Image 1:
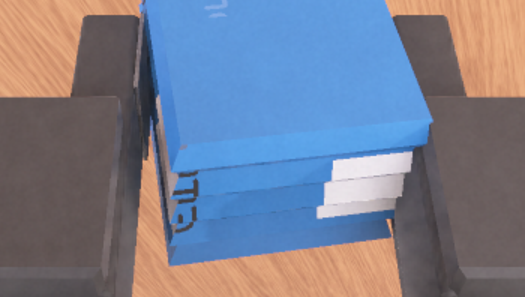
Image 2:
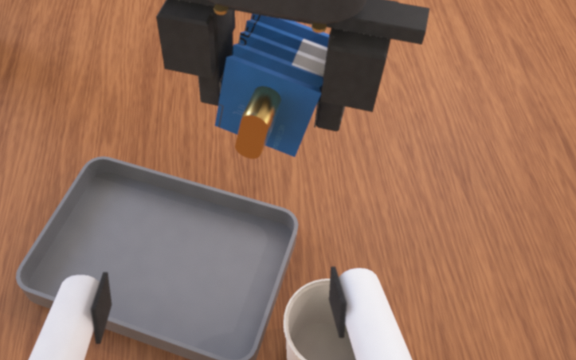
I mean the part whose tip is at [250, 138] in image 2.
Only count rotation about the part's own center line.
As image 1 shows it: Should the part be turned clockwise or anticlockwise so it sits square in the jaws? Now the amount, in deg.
10° clockwise
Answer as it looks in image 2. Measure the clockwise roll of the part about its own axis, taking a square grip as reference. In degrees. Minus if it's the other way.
10
